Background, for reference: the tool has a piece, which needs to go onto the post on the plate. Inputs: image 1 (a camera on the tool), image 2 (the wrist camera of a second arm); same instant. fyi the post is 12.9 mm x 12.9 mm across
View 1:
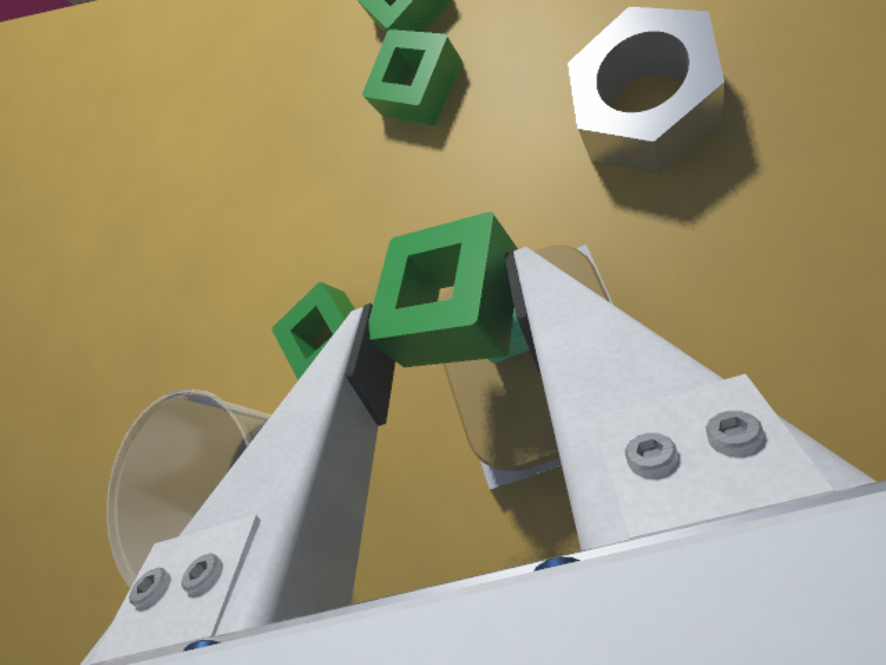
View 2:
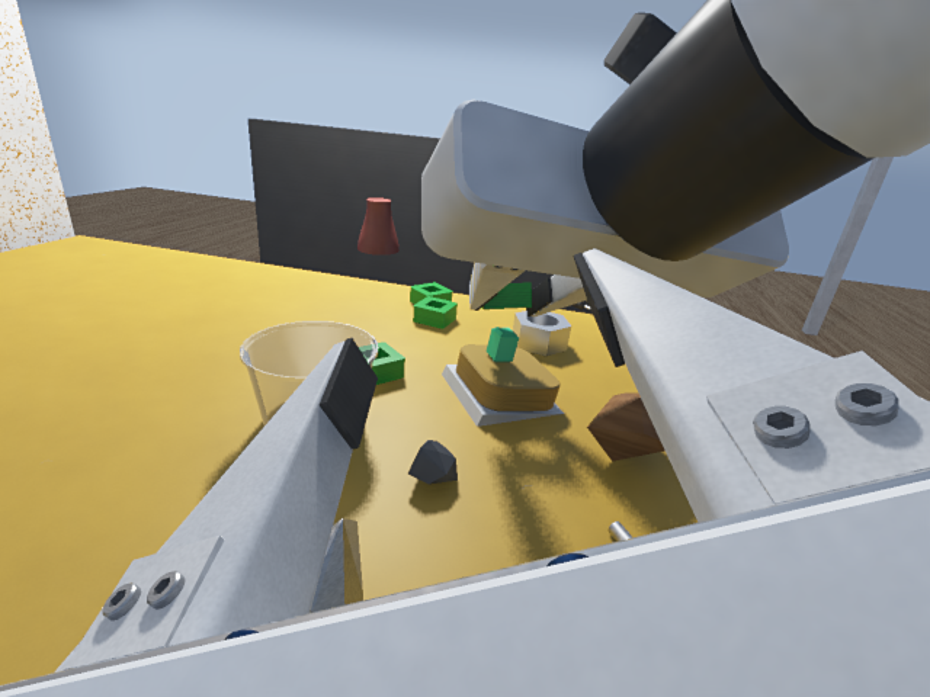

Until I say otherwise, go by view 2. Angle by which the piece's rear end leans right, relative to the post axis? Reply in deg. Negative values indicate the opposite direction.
-17
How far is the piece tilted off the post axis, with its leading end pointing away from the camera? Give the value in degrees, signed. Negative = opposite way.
-14
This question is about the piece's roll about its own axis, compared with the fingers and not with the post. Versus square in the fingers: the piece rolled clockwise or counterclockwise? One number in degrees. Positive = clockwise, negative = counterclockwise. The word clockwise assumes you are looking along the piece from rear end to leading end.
19
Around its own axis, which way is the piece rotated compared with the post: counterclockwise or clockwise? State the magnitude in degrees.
clockwise, 21°
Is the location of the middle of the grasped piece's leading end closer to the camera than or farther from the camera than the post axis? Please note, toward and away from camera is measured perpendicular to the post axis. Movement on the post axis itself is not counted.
closer
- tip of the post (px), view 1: (492, 318)
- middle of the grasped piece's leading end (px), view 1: (460, 309)
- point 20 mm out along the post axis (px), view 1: (472, 295)
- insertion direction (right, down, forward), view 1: [0.31, 0.23, 0.92]
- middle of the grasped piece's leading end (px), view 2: (505, 307)
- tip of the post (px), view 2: (506, 330)
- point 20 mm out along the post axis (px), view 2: (514, 299)
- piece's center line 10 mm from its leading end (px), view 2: (504, 290)
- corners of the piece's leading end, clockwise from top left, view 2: (480, 308), (524, 305), (532, 307), (483, 309)
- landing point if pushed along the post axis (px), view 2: (499, 329)
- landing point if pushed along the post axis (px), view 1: (476, 324)
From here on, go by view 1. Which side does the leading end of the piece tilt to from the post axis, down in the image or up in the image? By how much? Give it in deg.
down, 16°
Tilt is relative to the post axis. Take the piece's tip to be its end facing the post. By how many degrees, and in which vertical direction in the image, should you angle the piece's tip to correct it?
16° up
